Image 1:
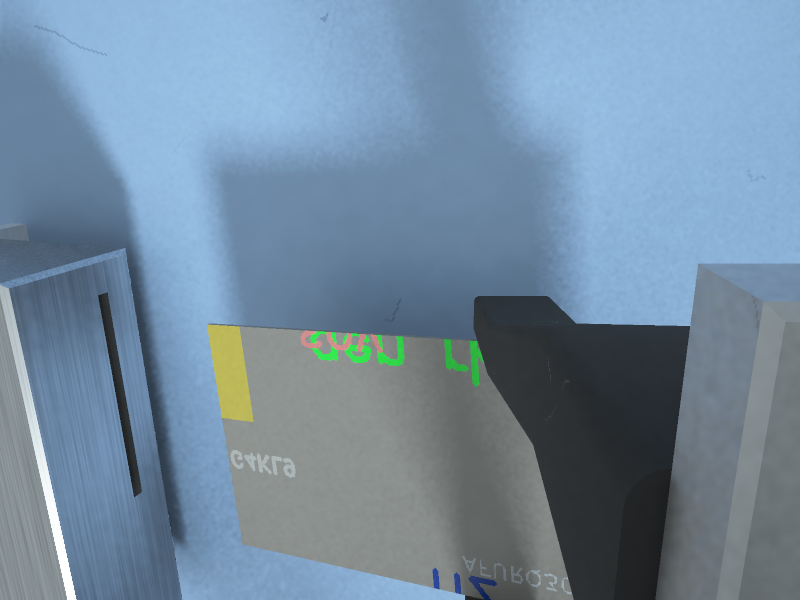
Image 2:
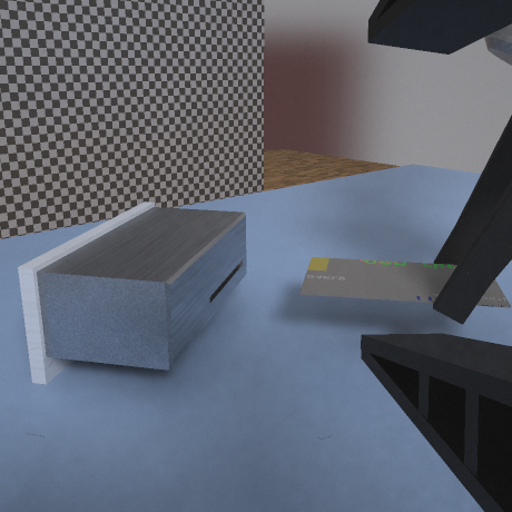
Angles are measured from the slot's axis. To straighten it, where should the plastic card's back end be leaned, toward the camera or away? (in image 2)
It should be leaned toward the camera.

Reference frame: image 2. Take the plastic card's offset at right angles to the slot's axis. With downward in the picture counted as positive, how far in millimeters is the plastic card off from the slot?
-5.5 mm

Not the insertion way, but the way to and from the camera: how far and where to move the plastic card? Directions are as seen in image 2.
3.0 mm farther from the camera
